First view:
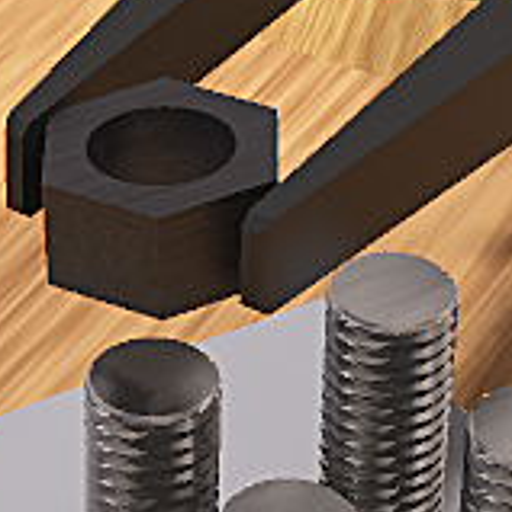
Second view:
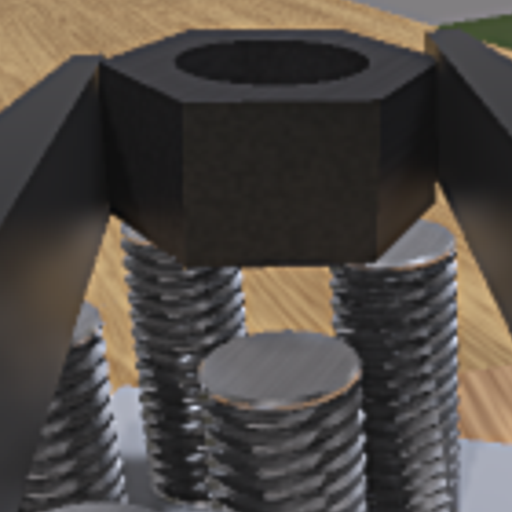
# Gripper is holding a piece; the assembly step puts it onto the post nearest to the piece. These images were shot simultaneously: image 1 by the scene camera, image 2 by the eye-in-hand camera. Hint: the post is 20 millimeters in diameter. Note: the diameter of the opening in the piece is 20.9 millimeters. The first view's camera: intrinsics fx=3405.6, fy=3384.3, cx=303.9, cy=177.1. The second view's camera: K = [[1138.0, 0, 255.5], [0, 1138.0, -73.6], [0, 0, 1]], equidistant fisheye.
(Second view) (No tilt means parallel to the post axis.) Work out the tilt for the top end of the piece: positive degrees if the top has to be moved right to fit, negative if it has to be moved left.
-4°
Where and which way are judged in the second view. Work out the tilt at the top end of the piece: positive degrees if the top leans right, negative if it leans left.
+4°
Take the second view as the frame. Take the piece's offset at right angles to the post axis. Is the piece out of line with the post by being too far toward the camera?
Yes
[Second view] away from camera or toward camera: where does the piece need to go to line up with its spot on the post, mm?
away from camera, 3 mm
